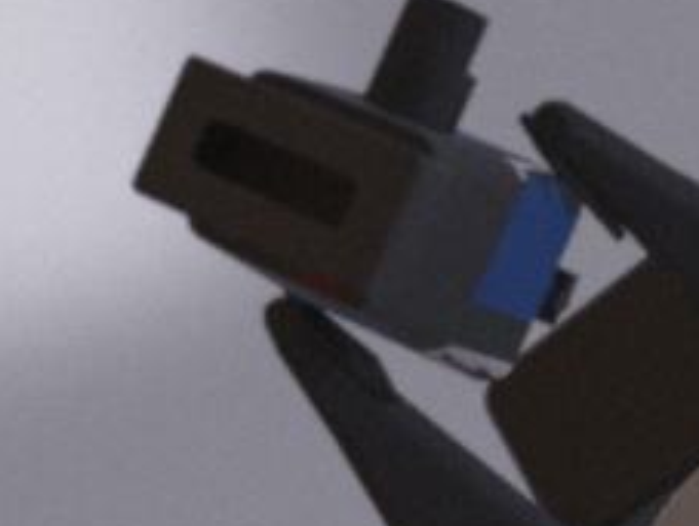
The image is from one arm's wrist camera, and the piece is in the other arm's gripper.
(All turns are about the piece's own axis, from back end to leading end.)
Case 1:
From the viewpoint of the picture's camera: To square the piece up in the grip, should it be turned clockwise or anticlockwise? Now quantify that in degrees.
Clockwise, 31°
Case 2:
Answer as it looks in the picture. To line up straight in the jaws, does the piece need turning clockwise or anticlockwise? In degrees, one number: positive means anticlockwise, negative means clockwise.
-31
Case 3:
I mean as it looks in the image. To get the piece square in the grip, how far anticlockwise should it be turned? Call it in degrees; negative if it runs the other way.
-31
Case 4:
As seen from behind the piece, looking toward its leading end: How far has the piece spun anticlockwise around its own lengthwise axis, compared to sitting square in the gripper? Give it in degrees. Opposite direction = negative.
-31
